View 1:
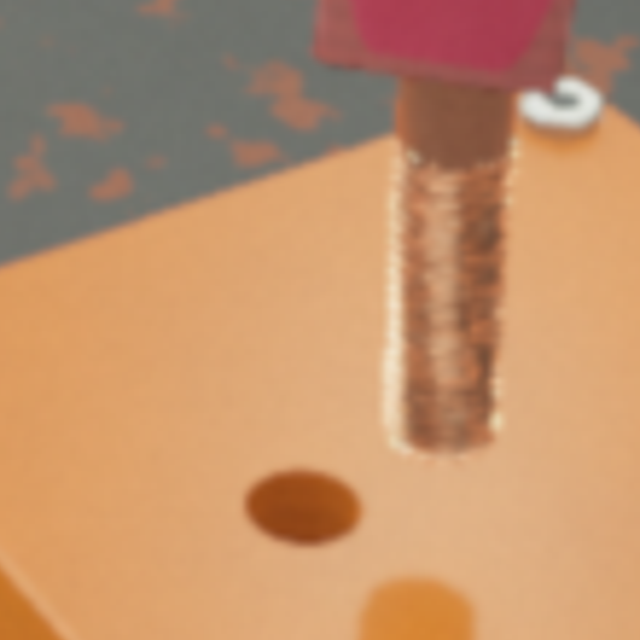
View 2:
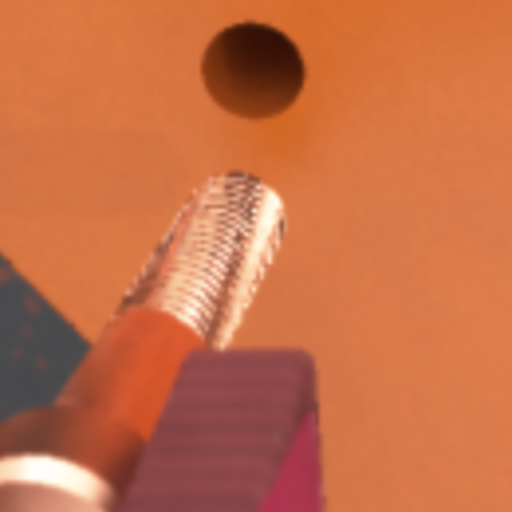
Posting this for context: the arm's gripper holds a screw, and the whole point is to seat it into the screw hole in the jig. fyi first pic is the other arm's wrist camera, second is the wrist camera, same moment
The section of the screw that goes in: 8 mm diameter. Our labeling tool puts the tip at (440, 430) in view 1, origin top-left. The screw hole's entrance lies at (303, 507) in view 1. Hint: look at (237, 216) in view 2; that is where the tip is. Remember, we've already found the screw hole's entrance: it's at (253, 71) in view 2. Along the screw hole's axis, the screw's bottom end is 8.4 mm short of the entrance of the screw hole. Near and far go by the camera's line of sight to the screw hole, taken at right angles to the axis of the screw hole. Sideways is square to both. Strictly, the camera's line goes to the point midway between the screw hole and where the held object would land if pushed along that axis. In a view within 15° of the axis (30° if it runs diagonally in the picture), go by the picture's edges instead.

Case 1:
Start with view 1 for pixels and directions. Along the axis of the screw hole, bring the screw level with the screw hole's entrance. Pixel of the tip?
(430, 521)
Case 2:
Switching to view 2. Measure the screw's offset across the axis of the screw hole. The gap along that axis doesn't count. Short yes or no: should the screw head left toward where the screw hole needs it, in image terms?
Yes
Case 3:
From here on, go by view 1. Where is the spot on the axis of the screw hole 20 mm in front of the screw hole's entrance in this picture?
(320, 282)
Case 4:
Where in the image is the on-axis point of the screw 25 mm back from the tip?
(455, 134)
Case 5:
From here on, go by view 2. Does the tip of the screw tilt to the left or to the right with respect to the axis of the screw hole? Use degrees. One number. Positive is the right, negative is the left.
2
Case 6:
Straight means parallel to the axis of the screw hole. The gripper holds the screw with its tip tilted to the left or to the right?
The tip is tilted to the right.
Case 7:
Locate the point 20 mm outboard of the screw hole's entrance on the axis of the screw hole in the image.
(196, 169)
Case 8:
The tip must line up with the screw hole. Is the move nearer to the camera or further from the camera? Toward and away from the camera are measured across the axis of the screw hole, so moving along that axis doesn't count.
nearer
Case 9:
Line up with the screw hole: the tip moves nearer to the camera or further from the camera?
nearer
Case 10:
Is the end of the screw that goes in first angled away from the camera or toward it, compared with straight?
away
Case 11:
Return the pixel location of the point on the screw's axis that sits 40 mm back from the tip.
(78, 489)
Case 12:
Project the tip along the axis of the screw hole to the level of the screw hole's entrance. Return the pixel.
(258, 173)
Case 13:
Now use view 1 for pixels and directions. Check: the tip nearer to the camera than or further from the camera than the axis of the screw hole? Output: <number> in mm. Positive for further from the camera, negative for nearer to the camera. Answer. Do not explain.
-0.3
